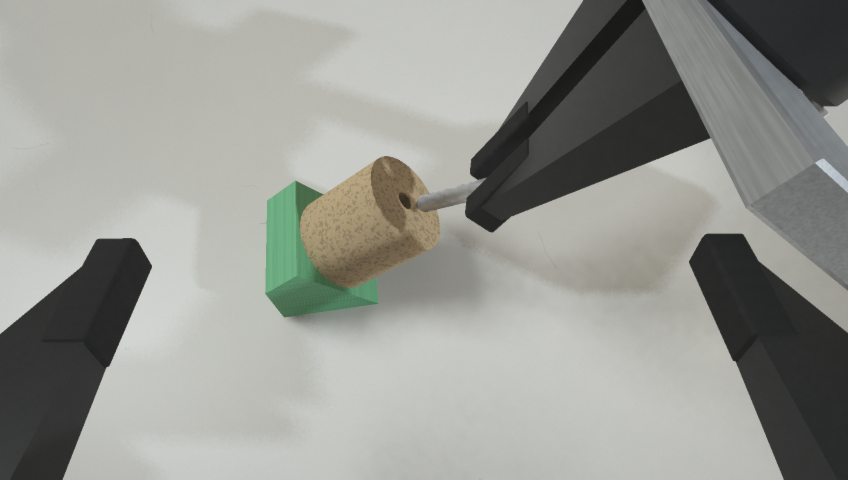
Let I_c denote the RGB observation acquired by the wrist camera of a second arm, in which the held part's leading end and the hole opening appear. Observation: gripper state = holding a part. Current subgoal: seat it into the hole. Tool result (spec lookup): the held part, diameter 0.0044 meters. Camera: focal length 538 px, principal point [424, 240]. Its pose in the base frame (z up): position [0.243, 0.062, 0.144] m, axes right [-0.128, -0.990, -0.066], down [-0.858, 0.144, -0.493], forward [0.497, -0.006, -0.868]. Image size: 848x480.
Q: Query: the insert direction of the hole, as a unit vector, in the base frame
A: [0.00, 0.81, -0.58]
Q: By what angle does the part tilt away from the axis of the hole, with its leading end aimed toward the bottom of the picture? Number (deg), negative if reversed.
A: -10
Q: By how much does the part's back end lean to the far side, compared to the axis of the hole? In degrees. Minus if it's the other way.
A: -19
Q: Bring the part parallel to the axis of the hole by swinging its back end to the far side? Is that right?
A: yes
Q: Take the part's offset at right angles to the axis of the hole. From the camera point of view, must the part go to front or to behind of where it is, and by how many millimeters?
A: To front, 1.6 mm
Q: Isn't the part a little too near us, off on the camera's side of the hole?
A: No
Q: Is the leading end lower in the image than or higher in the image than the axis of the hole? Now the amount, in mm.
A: 2.8 mm lower
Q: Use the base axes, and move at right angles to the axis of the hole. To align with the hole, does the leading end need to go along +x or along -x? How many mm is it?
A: 1.1 mm +x
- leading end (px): [417, 205]
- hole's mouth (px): [405, 199]
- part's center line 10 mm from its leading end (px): [444, 198]
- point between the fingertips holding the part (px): [480, 194]
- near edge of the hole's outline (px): [401, 202]
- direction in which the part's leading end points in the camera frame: [-0.67, 0.13, 0.73]
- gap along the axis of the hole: 1.2 mm
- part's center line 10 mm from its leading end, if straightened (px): [447, 188]
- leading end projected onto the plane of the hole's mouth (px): [413, 207]
